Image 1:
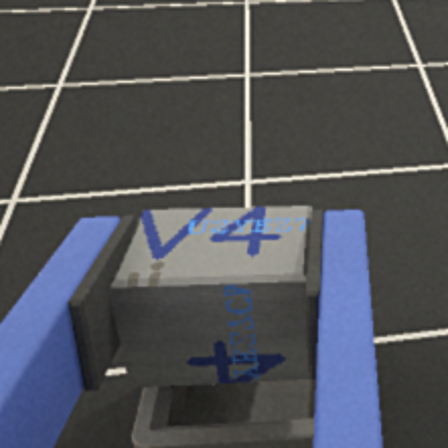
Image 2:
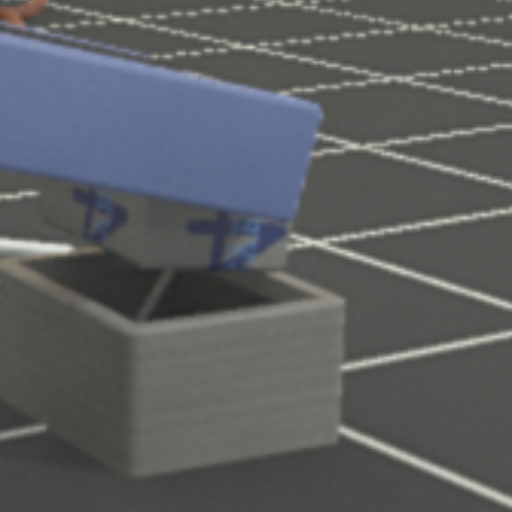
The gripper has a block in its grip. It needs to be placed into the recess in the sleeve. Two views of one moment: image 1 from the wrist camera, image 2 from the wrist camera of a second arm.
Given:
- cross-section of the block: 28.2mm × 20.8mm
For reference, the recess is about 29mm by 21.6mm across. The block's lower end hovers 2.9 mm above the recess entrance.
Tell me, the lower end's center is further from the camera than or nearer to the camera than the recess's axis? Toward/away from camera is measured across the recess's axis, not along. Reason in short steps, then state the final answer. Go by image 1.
Image 1: lower end at [231, 342], recess at [262, 359]
Image 2: lower end at [155, 246], recess at [163, 279]
Let g be the gap along the axis, d the offset away from image 1's camera, and s the offset to the right in image 1
s ≈ -4.7 mm
In image 1 it looks 3.8 mm out along the axis: 0.63 g + 0.78 d + 0.02 s = 3.8
In image 2 it looks 4.1 mm out along the axis: 0.97 g + 0.17 d - 0.19 s = 4.1
Solving: g = 2.8 mm, d = 2.7 mm
Final answer: Further

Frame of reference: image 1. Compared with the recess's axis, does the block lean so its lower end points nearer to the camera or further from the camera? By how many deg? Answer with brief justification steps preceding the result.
If it were straight, the block would be seen about 41° from end-on
It's seen about 49° from end-on
Its top leans 49 - 41 = 8° further from the camera, so its lower end points nearer to the camera
Final answer: Nearer, 8°

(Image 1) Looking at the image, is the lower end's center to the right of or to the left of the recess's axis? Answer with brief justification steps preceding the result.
Lower end at [231, 342], recess at [262, 359]
Gap along the axis ≈ 2.9 mm
Pushed straight in, it lands at [233, 353]
Its miss has a component of 28.4 px to the left
Scale that way ≈ 6.04 px/mm
Offset = 28.4 / 6.04 = 4.7 mm
Final answer: Left

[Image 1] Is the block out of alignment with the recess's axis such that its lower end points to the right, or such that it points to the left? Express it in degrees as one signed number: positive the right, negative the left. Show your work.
Lower end at [231, 342]
20 mm back along its center line: [220, 244]
If it were straight, that would be at [216, 257]
The difference has a component of 4.8 px to the right
At about 6.7 px/mm, that's 4.8 / 6.7 = 0.7 mm
Its top leans asin(0.7 / 20) = 2° that way, so its lower end points to the left
Final answer: -2
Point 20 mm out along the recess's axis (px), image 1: [251, 276]
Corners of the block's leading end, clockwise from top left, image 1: [162, 309], [311, 303], [308, 379], [136, 387]
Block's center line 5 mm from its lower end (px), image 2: [161, 208]
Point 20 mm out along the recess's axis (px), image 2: [166, 121]
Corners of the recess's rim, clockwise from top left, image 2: [35, 263], [180, 244], [299, 296], [144, 318]
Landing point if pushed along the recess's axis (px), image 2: [155, 268]

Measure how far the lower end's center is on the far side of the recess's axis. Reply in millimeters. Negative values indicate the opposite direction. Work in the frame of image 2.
+5.3

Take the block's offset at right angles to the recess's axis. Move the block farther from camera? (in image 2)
No
